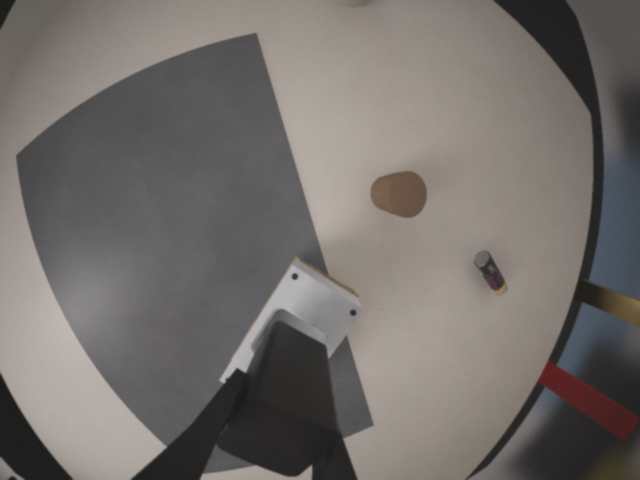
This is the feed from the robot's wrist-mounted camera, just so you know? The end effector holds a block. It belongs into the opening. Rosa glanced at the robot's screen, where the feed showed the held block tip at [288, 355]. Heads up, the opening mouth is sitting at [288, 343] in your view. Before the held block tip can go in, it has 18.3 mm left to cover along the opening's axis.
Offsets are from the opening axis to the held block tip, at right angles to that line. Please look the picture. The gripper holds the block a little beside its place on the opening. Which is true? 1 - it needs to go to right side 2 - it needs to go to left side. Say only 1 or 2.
2

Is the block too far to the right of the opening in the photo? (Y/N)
Y

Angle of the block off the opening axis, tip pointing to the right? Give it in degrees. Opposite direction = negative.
-2

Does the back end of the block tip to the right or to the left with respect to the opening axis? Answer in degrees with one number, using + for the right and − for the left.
+2

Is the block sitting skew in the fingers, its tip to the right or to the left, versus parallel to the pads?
left
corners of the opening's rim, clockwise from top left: [278, 306], [328, 336], [298, 376], [250, 349]
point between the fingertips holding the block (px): [282, 400]
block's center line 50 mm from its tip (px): [280, 406]
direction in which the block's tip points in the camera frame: [-0.04, -0.05, 1.00]
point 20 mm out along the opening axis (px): [285, 357]
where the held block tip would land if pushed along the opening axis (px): [291, 343]
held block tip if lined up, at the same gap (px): [285, 356]
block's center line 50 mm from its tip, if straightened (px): [277, 405]
